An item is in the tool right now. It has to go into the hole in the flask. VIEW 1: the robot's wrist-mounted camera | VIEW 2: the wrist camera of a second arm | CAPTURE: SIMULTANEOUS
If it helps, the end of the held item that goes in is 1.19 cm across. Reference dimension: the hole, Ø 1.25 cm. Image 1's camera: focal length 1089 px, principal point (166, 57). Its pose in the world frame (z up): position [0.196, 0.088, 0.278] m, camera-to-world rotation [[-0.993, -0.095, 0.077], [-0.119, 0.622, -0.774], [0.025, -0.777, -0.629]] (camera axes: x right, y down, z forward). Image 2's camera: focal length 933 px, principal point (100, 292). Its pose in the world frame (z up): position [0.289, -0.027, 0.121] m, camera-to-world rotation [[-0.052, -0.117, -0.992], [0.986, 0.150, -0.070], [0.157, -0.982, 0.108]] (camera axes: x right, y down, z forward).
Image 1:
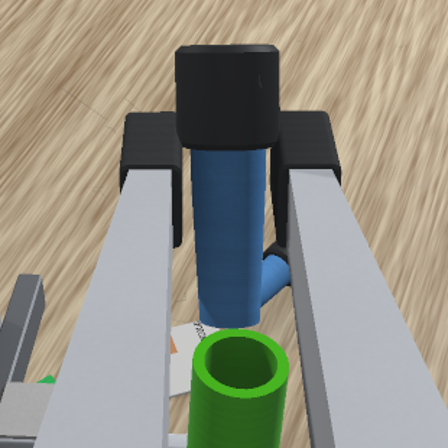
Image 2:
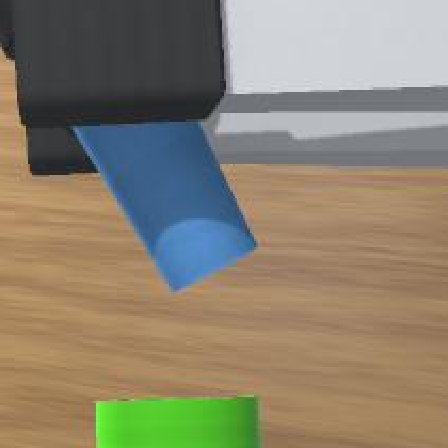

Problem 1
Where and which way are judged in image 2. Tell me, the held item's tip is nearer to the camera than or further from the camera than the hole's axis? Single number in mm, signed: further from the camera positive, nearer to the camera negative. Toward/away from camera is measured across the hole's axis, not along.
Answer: -2.2
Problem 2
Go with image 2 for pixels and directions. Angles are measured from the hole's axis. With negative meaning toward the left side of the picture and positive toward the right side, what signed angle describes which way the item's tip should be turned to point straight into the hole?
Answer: -26°
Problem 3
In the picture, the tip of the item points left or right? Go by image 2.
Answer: right
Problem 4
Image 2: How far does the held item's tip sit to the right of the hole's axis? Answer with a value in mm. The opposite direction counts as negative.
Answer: 4.5
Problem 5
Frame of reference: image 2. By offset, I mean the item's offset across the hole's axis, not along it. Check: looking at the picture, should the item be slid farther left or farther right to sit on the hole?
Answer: Farther left
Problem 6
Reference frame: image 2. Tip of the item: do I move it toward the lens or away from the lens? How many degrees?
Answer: Toward the lens, 8°
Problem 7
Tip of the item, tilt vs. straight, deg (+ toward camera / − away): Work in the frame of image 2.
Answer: -8°
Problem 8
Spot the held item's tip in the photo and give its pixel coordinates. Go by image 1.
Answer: (229, 320)
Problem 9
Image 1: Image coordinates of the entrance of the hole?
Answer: (240, 361)
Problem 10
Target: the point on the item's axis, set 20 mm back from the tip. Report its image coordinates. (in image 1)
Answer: (228, 196)
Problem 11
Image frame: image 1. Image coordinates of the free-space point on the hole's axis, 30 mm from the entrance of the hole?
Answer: (254, 218)
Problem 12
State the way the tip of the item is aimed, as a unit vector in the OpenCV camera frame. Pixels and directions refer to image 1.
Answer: [0.01, 1.00, 0.03]
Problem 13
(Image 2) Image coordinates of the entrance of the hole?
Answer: (176, 398)
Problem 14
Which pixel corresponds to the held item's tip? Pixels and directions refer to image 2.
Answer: (214, 270)
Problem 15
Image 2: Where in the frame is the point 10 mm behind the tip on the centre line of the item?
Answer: (167, 182)
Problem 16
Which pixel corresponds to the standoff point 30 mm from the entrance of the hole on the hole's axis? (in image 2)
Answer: (164, 111)
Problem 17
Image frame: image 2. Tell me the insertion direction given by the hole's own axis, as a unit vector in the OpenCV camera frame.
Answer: [0.03, 0.99, -0.11]
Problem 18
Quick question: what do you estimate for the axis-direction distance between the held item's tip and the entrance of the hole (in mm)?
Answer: 12.7
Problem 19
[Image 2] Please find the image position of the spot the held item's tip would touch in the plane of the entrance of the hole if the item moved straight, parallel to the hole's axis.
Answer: (221, 397)
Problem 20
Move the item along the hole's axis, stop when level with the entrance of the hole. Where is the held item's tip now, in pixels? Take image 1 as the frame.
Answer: (224, 378)
